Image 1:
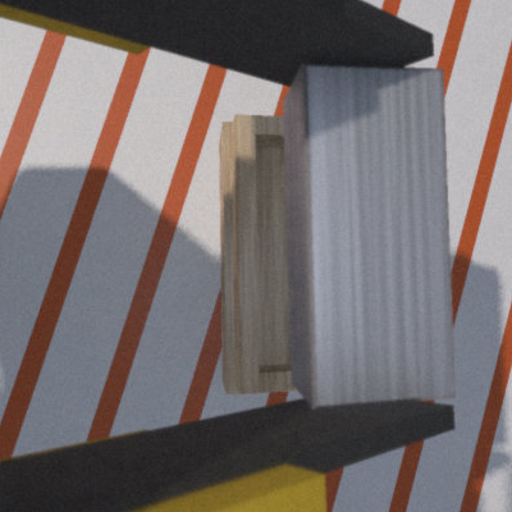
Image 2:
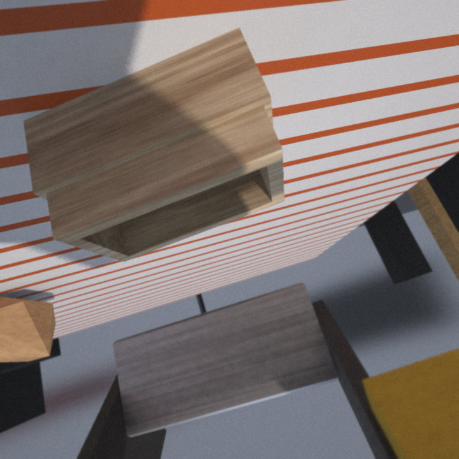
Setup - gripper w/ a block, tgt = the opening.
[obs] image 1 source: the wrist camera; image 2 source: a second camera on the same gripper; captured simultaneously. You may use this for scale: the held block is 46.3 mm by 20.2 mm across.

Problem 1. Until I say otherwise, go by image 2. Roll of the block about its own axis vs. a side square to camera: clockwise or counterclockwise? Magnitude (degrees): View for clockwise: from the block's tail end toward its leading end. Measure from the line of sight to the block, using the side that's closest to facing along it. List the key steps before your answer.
Across its leading end, its midline runs from (136, 337) to (300, 285)
Square to the camera, that would run from (127, 338) to (297, 288)
So it's rolled about 14° counterclockwise
=> 14° counterclockwise
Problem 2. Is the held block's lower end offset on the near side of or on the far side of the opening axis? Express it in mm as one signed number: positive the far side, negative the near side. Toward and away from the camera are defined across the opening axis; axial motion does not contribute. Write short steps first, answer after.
Leading end at (215, 312), opening at (186, 218)
Gap along the axis ≈ 27.3 mm
Pushed straight in, it lands at (187, 218)
Its miss has a component of 0.5 px to the far side
Scale that way ≈ 1.37 px/mm
Offset = 0.5 / 1.37 = 0.4 mm
=> 0.4
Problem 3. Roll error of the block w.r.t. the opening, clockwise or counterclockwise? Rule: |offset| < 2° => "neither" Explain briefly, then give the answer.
Across its leading end, its midline runs from (136, 337) to (300, 285)
Matched to the opening, that would run from (135, 337) to (300, 286)
So it's rolled about 1° counterclockwise
=> neither
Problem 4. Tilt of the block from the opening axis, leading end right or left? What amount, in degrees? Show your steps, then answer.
Leading end at (215, 312)
20 mm back along its center line: (237, 395)
If it were straight, that would be at (240, 394)
The difference has a component of 3.0 px left
At about 4.25 px/mm, that's 3.0 / 4.25 = 0.7 mm
Its tail end leans asin(0.7 / 20) = 2° that way, so its leading end points right
=> 2° right
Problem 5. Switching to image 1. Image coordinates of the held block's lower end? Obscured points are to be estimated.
(345, 240)
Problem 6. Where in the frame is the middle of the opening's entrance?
(313, 251)
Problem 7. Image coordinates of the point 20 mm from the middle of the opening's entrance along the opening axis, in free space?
(333, 244)
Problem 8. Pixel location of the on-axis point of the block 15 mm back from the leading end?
(370, 235)
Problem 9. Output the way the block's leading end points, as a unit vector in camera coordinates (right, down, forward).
[-0.21, 0.03, 0.98]
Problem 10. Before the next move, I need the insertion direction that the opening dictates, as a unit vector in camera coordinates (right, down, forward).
[-0.21, 0.06, 0.98]
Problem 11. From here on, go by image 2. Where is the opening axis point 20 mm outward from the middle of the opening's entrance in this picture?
(207, 285)
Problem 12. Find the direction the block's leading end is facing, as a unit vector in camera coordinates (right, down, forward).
[-0.28, -0.91, 0.30]
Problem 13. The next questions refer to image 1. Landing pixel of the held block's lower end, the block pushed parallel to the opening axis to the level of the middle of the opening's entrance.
(315, 251)
